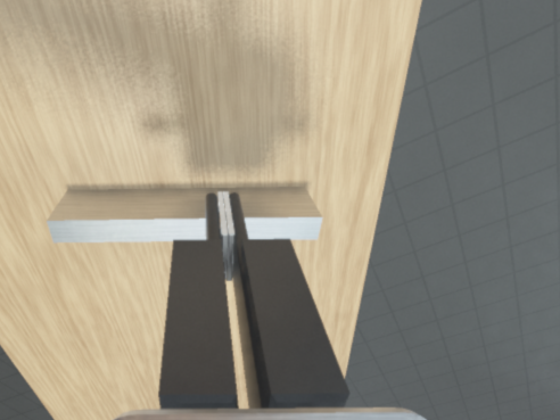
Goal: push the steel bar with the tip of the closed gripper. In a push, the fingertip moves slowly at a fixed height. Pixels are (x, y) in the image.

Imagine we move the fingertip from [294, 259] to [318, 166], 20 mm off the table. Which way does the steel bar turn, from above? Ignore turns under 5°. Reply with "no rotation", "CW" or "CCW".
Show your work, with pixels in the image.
In the image, it goes mostly up.
The center of mass is at [185, 213]. Projected to the push's height, it's at [185, 218].
The push's line passes right of the center of mass.
Pushing up, right of the center of mass, turns it counterclockwise.
Answer: CCW
